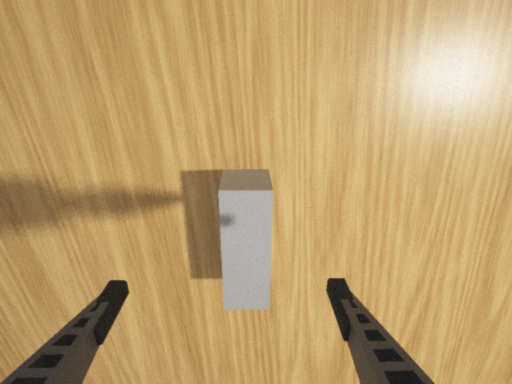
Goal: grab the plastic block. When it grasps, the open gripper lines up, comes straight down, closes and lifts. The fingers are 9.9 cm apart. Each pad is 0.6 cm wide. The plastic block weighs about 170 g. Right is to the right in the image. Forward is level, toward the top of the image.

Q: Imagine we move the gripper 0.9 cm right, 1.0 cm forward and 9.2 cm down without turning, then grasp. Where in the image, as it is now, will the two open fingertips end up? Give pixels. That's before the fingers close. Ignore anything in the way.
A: (182, 193) and (310, 193)

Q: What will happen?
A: It's held firmly, and lifts cleanly.
